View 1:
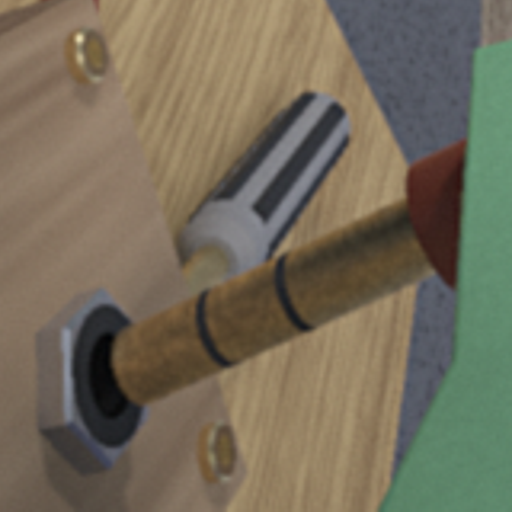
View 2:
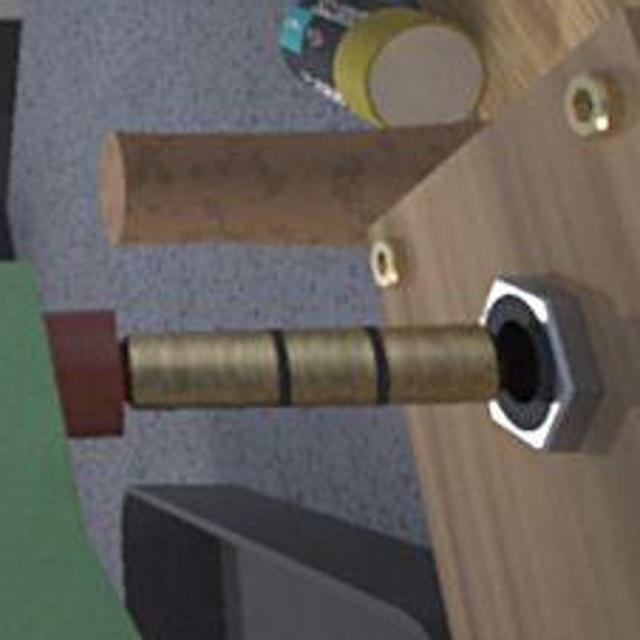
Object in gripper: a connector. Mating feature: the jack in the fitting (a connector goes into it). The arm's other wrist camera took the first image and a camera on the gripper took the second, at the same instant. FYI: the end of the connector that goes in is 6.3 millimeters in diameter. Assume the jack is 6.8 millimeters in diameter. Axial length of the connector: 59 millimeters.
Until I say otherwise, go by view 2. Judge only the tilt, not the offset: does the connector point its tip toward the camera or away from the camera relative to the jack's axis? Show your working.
If it were straight, the connector would be seen about 63° from end-on
It's seen about 73° from end-on
Its back end leans 73 - 63 = 10° away from the camera, so its tip points toward the camera
Answer: toward
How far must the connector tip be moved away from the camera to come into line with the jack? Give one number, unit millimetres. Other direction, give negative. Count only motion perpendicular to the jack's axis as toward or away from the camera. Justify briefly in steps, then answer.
View 2: tip at [496, 362], jack at [517, 361]
View 1: tip at [127, 370], jack at [110, 374]
Let g be the gap along the axis, d the offset away from view 2's camera, and s the offset downward in view 2
s ≈ 0.0 mm
In view 2 it looks 1.5 mm out along the axis: 0.89 g + 0.47 d = 1.5
In view 1 it looks -0.1 mm across the axis (down is positive): -0.98 d + 0.17 s = -0.1
Solving: g = 1.6 mm, d = 0.1 mm
Answer: -0.1
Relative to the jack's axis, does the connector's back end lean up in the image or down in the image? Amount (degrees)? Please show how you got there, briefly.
Tip at [496, 362]
30 mm back along its center line: [119, 371]
If it were straight, that would be at [126, 362]
The difference has a component of 9.7 px down in the image
At about 12.51 px/mm, that's 9.7 / 12.51 = 0.8 mm
Its back end leans asin(0.8 / 30) = 2° that way, so its tip points up in the image
Answer: 2° down
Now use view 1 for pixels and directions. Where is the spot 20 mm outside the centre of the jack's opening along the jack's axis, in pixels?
[330, 323]
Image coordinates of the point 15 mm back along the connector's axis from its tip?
[280, 299]
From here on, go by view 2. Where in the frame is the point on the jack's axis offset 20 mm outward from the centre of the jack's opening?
[270, 361]
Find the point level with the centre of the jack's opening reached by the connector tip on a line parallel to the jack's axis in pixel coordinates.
[516, 362]
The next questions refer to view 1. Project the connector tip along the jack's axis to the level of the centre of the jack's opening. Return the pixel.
[109, 374]
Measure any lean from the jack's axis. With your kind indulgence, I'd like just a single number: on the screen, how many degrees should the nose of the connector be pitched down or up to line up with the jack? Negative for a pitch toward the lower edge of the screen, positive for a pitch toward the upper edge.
+10°
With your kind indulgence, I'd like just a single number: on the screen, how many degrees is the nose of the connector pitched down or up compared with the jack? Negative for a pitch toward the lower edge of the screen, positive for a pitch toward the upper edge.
-10°
